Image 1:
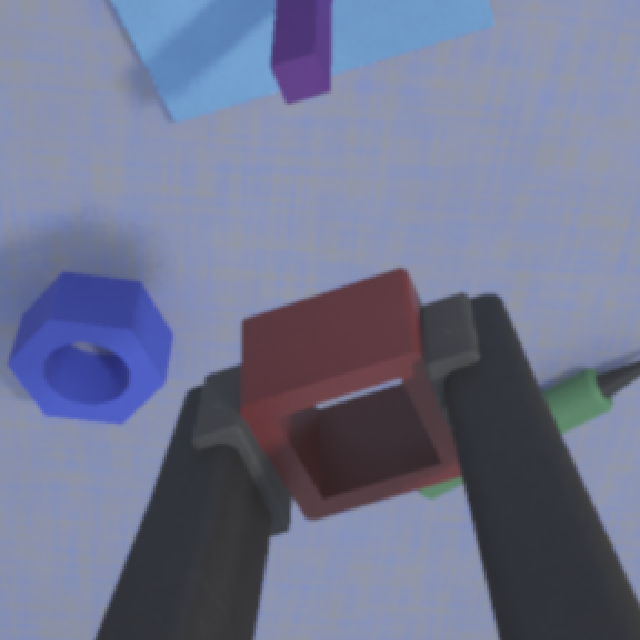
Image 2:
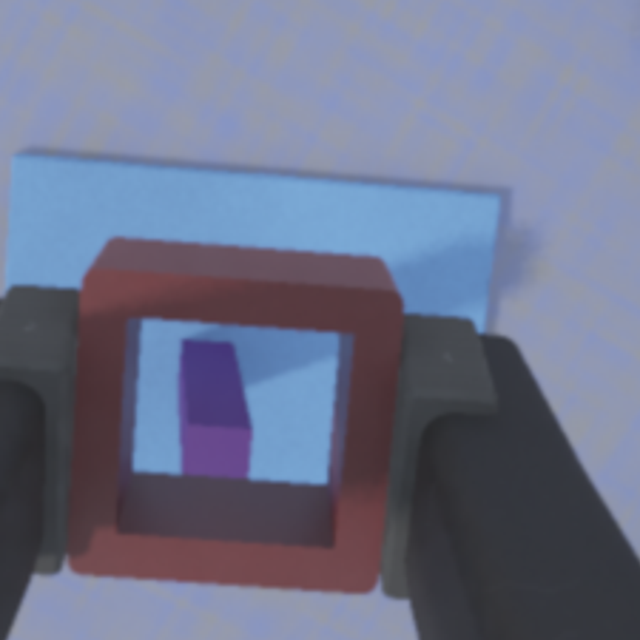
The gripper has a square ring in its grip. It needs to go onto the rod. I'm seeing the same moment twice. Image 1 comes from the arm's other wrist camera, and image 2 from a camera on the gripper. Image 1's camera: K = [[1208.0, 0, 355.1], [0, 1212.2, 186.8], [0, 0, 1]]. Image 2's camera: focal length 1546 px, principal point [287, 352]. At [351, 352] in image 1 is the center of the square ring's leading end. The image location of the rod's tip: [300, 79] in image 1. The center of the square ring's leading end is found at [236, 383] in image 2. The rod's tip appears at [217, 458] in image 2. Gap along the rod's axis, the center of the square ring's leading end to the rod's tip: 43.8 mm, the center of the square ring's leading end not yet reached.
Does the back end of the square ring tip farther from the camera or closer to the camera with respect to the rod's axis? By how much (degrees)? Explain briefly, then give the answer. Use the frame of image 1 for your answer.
Leading end at [351, 352]
10 mm back along its center line: [356, 402]
If it were straight, that would be at [352, 404]
The difference has a component of 1.3 px closer to the camera
At about 5.15 px/mm, that's 1.3 / 5.15 = 0.3 mm
Its back end leans asin(0.3 / 10) = 2° that way, so its leading end points farther from the camera
=> closer, 2°
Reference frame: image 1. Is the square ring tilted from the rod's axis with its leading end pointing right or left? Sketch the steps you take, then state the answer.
Leading end at [351, 352]
10 mm back along its center line: [356, 402]
If it were straight, that would be at [352, 404]
The difference has a component of 4.6 px right
At about 7.38 px/mm, that's 4.6 / 7.38 = 0.6 mm
Its back end leans asin(0.6 / 10) = 3° that way, so its leading end points left
=> left
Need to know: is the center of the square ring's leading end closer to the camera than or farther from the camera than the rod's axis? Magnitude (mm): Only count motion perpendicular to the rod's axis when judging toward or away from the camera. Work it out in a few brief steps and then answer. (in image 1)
Image 1: leading end at [351, 352], rod at [300, 79]
Image 2: leading end at [236, 383], rod at [217, 458]
Let g be the gap along the axis, d the offset away from image 1's camera, and s the offset to the right in image 1
s ≈ 8.7 mm
In image 1 it looks 37.9 mm out along the axis: 0.53 g + 0.85 d - 0.04 s = 37.9
In image 2 it looks -6.3 mm out along the axis: 0.29 g - 0.8 d - 0.52 s = -6.3
Solving: g = 43.4 mm, d = 17.9 mm
=> farther, 17.9 mm
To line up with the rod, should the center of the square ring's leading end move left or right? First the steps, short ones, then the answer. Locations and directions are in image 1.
Leading end at [351, 352], rod at [300, 79]
Gap along the axis ≈ 43.8 mm
Pushed straight on, it lands at [350, 170]
Its miss has a component of 52.3 px right
Scale that way ≈ 6.0 px/mm
Offset = 52.3 / 6.0 = 8.7 mm
=> left
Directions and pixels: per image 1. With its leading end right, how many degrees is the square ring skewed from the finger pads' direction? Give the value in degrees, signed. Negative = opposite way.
0
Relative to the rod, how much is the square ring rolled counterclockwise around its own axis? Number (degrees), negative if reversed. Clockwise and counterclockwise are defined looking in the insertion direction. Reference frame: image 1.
1
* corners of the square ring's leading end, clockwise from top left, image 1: [238, 318], [405, 263], [458, 383], [303, 431]
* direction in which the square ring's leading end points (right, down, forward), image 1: [-0.07, -0.58, 0.81]
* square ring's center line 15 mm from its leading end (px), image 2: [233, 428]
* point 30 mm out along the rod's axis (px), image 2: [229, 546]
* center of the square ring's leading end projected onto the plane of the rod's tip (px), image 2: [217, 292]
